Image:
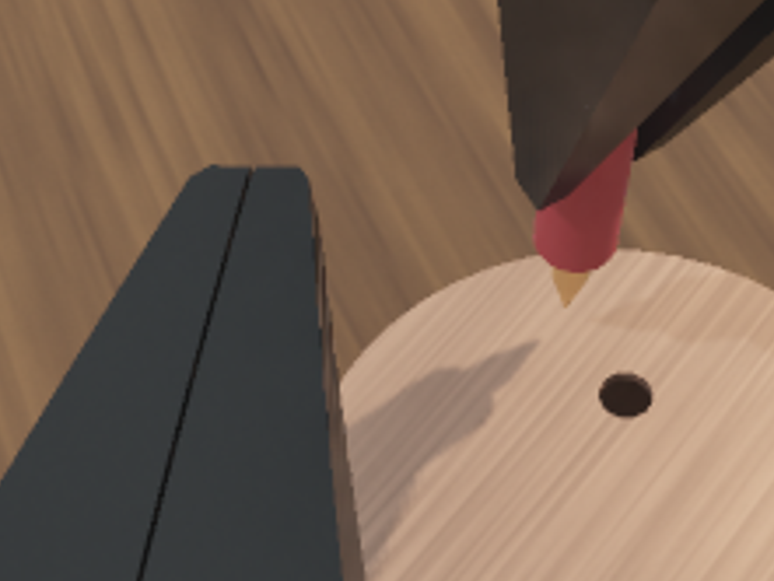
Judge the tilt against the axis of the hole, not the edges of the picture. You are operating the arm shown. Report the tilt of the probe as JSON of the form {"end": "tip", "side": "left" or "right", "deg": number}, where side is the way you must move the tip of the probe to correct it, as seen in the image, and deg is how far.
{"end": "tip", "side": "right", "deg": 3}
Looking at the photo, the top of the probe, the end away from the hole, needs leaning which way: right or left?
left
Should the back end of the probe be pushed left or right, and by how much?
Left, 3°
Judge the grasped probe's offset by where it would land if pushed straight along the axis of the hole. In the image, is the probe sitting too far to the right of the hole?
No
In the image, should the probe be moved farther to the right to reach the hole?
Yes
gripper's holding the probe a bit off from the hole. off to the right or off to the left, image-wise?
to the left
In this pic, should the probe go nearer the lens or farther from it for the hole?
Nearer
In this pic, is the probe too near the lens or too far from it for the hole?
Too far
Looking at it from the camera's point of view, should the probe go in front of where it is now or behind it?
front
